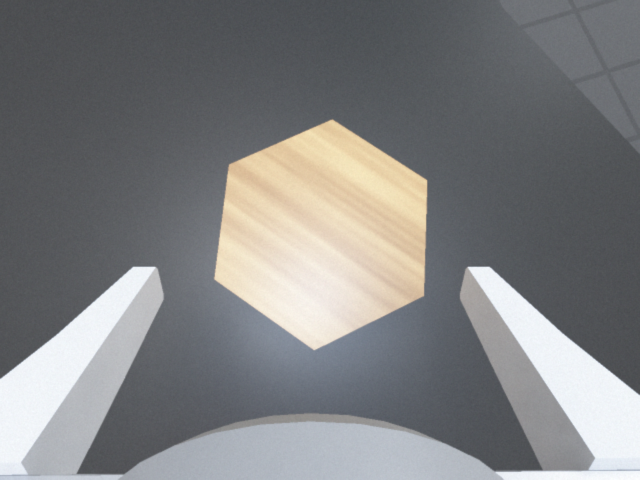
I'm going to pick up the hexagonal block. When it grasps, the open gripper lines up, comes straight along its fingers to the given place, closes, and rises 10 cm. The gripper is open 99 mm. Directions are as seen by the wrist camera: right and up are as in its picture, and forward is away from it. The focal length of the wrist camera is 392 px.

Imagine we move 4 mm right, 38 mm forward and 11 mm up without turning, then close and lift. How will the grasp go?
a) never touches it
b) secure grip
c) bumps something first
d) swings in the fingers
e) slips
b

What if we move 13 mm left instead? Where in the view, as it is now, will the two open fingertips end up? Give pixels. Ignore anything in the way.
(122, 281) and (424, 281)

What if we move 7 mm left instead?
(138, 281) and (441, 281)

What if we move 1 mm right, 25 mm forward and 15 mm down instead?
(189, 313) and (442, 313)

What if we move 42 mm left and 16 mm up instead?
(33, 231) and (336, 232)

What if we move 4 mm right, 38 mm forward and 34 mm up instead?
(206, 192) and (439, 192)
